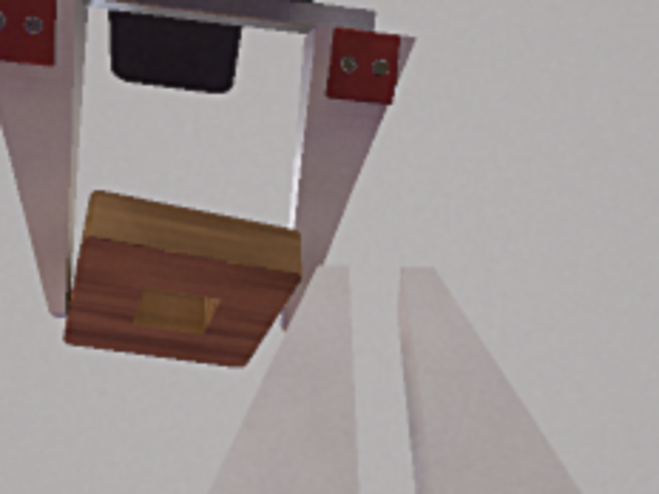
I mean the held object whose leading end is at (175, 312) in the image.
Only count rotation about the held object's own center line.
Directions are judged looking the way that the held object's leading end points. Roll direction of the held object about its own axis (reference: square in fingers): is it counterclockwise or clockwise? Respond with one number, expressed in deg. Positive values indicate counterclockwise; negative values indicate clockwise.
+10.1
